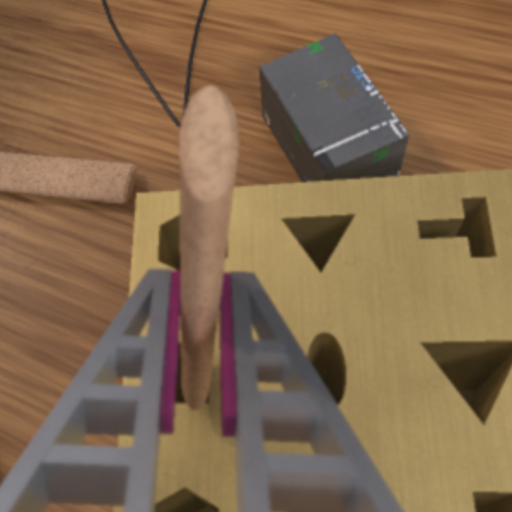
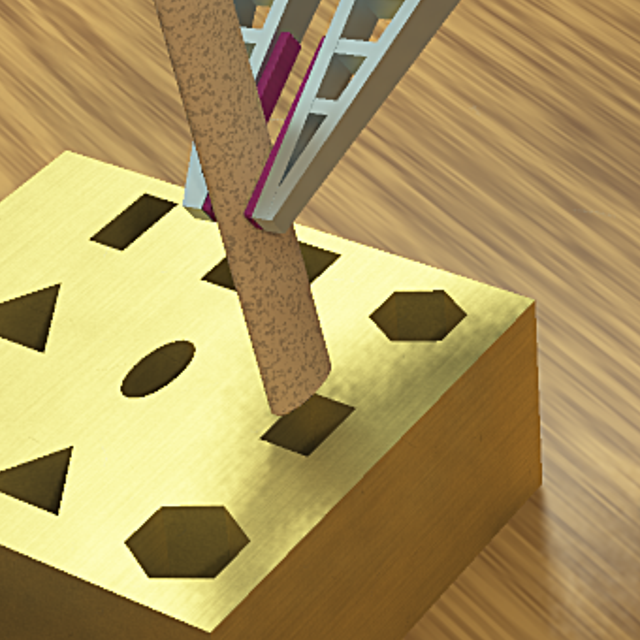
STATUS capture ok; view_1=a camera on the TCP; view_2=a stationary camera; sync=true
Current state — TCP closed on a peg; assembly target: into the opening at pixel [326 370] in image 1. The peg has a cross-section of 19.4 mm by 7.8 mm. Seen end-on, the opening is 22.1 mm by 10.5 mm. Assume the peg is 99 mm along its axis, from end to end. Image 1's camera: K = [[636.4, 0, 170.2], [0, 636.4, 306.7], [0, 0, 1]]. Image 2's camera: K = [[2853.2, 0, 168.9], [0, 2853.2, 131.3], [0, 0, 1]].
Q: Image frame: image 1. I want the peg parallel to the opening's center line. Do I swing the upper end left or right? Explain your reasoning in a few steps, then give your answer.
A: Bottom at (195, 377)
50 mm back along its center line: (200, 297)
If it were straight, that would be at (160, 305)
The difference has a component of 39.8 px right
At about 4.95 px/mm, that's 39.8 / 4.95 = 8.0 mm
Its upper end leans asin(8.0 / 50) = 9° that way, so its bottom points left
=> Left
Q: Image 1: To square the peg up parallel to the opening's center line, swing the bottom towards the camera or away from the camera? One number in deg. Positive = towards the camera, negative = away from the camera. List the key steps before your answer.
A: Bottom at (195, 377)
50 mm back along its center line: (200, 297)
If it were straight, that would be at (160, 305)
The difference has a component of 3.4 px away from the camera
At about 4.53 px/mm, that's 3.4 / 4.53 = 0.8 mm
Its upper end leans asin(0.8 / 50) = 1° that way, so its bottom points towards the camera
=> -1
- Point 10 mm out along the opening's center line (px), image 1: (328, 358)
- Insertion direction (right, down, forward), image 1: [0.18, 0.39, 0.91]
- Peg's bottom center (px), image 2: (302, 392)
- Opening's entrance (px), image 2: (158, 368)
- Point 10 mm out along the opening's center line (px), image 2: (153, 330)
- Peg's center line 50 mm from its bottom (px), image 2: (244, 184)
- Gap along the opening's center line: 4.8 mm
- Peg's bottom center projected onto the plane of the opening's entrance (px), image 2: (304, 411)
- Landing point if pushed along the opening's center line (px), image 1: (198, 382)
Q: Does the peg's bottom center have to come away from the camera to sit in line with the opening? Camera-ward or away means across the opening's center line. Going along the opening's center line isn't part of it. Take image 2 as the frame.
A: Yes
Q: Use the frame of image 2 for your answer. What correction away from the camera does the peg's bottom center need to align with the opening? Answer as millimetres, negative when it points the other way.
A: 19.7
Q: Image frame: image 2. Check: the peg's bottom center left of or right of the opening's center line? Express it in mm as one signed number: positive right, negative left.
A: 29.0
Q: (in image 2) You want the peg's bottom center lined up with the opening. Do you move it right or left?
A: Left
